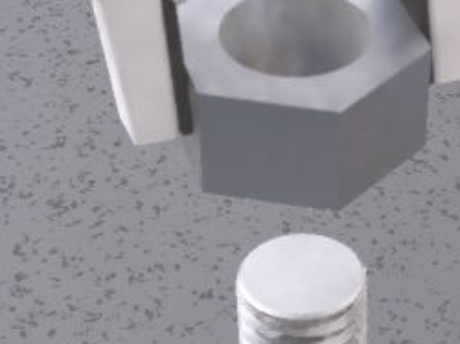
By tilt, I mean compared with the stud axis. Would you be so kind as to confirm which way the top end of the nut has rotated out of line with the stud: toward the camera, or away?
Toward
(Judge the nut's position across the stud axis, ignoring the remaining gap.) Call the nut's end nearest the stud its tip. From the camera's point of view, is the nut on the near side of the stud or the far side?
The far side.
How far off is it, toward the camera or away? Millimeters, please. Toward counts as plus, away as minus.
-0.8 mm
